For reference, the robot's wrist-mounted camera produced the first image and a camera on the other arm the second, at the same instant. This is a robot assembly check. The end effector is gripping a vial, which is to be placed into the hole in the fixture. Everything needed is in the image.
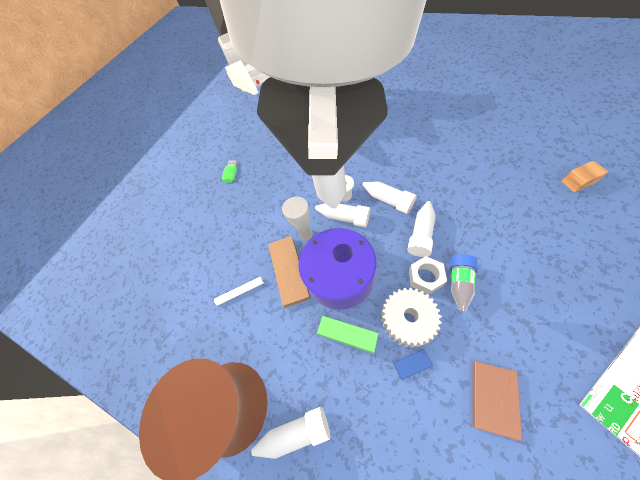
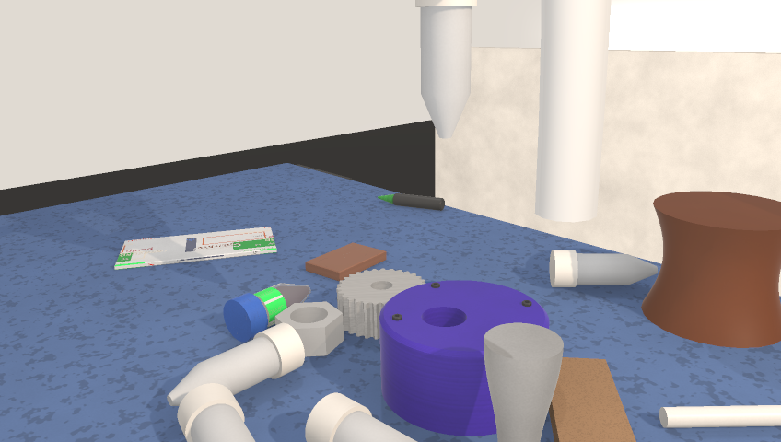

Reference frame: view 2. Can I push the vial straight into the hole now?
Yes. It's lined up and straight, so push it straight in.
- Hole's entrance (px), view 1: (342, 252)
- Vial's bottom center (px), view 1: (334, 205)
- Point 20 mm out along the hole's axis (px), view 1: (341, 244)
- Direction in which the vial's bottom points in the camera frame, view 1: [0.15, 0.46, 0.88]
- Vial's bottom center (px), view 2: (445, 137)
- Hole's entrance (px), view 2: (444, 316)
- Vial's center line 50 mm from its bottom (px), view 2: (446, 12)
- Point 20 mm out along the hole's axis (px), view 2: (444, 276)
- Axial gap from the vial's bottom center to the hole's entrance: 83.0 mm
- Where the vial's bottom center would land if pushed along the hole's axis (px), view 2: (444, 316)
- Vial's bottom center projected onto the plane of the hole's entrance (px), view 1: (342, 252)
